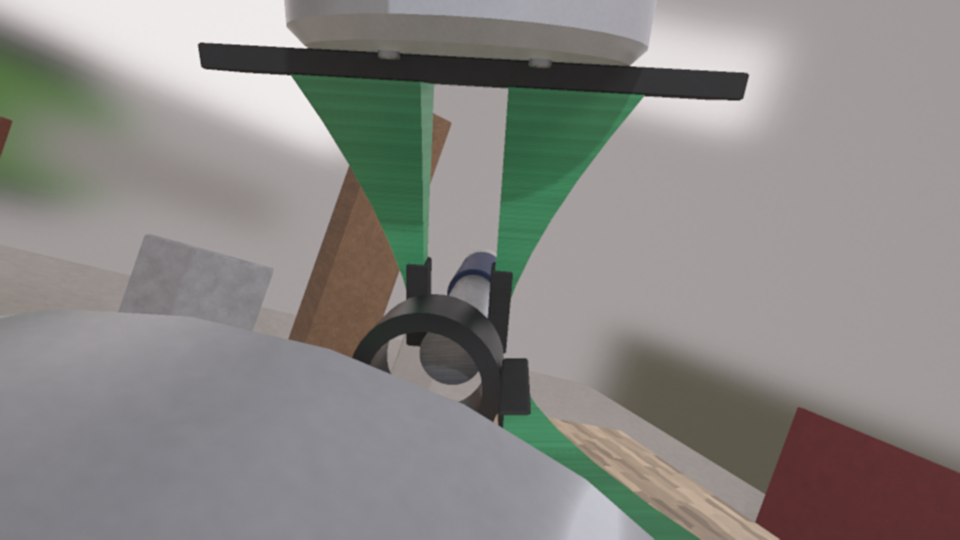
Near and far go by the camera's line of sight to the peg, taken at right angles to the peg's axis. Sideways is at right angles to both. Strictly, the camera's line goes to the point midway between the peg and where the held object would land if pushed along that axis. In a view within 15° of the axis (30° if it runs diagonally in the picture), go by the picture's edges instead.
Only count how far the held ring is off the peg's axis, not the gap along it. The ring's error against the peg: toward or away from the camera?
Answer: Away

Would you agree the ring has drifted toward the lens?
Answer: No

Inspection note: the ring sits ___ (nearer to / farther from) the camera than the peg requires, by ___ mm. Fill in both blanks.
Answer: Farther from, 1.4 mm

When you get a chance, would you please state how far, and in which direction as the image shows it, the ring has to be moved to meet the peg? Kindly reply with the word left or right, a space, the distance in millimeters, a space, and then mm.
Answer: right 3.3 mm
